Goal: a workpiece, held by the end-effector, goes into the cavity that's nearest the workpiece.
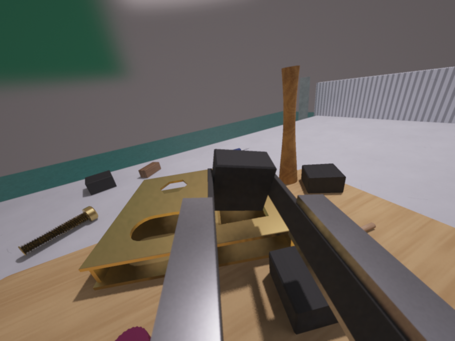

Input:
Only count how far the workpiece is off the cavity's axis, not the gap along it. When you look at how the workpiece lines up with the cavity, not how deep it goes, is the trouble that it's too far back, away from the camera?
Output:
No
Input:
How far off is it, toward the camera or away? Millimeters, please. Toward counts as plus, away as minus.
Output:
+15.2 mm
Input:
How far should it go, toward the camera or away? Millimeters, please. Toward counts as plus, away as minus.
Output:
-15.2 mm
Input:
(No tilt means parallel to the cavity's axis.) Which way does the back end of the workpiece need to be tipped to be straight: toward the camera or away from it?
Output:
The back end needs to be tipped away from the camera.
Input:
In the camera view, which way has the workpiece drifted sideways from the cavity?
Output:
To the left
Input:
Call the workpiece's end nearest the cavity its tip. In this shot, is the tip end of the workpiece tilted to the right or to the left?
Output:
It's tilted to the left.
